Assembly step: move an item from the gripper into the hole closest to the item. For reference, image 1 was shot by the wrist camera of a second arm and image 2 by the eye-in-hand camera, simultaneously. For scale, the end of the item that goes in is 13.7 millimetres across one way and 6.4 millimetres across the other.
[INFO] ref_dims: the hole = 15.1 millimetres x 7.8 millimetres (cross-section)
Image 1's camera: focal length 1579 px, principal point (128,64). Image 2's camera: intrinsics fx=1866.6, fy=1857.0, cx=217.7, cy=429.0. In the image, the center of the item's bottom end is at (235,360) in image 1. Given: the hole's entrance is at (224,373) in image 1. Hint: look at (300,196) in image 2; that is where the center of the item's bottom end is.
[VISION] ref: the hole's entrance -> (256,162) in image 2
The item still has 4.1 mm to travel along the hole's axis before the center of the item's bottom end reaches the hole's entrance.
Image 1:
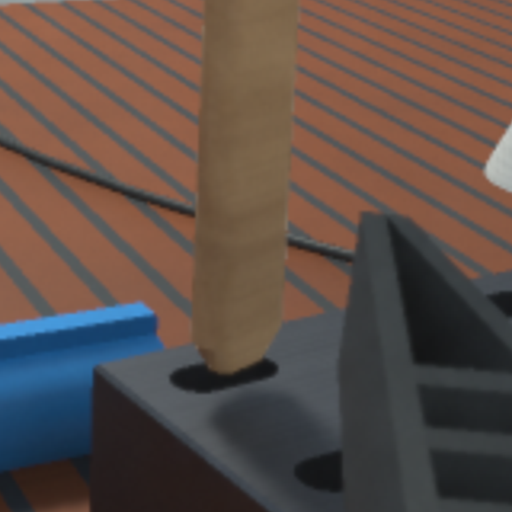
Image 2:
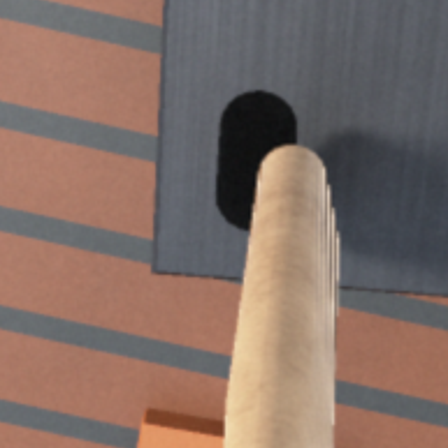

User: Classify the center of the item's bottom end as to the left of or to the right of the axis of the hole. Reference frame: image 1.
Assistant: Right

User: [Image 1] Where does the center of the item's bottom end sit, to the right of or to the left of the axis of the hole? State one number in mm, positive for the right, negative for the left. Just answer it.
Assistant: 1

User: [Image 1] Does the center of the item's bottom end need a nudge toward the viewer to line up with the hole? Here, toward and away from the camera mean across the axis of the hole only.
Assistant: No

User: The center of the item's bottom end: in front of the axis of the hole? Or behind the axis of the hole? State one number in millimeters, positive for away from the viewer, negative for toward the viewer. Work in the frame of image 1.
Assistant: -5

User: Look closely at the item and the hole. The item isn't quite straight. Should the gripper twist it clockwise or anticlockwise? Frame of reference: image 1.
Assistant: clockwise

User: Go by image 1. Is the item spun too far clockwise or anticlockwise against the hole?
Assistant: anticlockwise
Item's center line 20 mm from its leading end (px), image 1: (242,206)
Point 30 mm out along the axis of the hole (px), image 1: (234,146)
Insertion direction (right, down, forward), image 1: [-0.03, 0.97, 0.25]
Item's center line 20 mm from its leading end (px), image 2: (294,277)
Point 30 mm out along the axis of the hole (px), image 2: (238,281)
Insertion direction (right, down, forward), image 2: [0.07, -0.47, 0.88]
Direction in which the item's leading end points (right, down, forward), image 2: [0.07, -0.47, 0.88]
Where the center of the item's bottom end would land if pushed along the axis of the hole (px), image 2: (302,182)
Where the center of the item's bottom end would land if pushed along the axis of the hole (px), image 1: (234,391)
